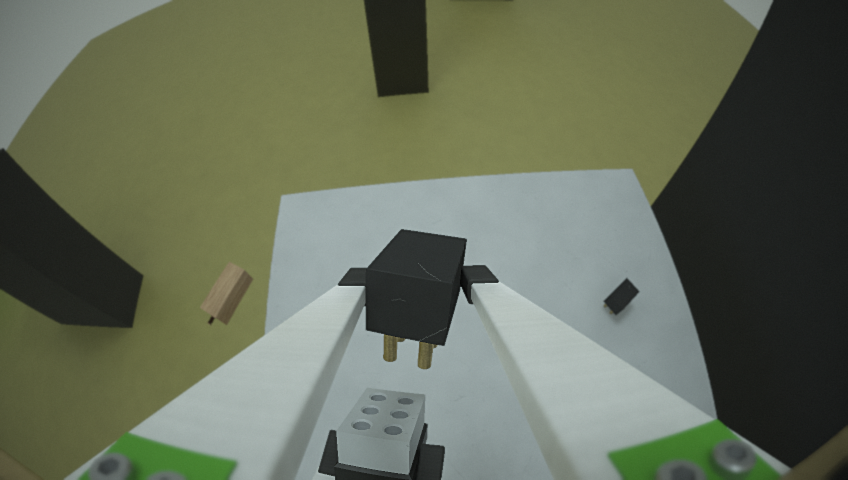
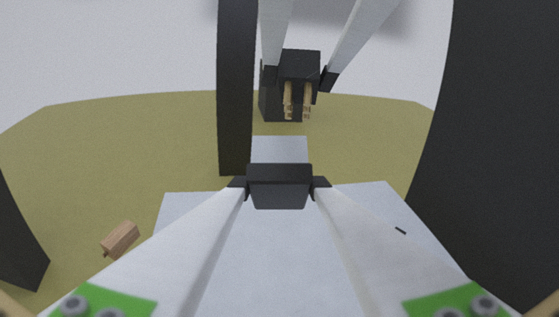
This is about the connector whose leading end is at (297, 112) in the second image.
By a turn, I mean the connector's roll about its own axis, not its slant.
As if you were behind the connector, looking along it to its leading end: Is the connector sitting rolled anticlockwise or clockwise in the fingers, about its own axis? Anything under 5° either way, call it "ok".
Clockwise
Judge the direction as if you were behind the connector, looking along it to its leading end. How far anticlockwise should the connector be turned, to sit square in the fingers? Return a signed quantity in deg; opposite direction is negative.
14
